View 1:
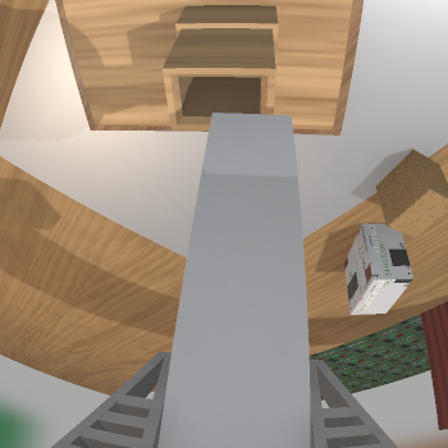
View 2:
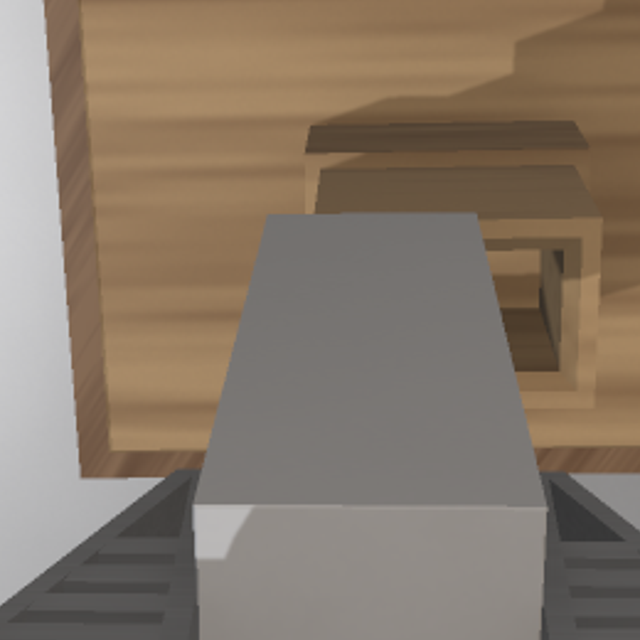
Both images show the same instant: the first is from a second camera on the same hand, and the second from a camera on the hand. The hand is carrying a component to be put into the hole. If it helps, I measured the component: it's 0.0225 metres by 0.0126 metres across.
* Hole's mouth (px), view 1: (219, 100)
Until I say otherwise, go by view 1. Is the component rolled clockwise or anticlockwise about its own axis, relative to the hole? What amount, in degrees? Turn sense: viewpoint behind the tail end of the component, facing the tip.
1 deg clockwise
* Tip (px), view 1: (251, 131)
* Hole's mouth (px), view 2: (455, 317)
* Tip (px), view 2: (371, 270)
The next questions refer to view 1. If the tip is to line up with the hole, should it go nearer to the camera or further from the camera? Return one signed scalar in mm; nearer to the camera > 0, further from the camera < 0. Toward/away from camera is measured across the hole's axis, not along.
6.0
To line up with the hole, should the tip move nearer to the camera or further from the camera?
Nearer
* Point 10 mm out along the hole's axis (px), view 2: (459, 342)
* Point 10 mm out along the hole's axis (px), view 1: (216, 120)
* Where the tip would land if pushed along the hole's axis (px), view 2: (371, 258)
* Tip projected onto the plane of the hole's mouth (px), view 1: (251, 120)
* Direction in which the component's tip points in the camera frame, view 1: [0.07, -0.68, 0.73]
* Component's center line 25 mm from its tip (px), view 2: (370, 334)
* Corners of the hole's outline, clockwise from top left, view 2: (348, 256), (565, 253), (561, 376), (349, 378)
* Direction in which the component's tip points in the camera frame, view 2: [0.05, -0.39, 0.92]
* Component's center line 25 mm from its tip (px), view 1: (248, 193)
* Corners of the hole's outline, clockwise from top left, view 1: (177, 80), (261, 80), (260, 121), (182, 119)
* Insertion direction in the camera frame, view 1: [0.07, -0.68, 0.73]
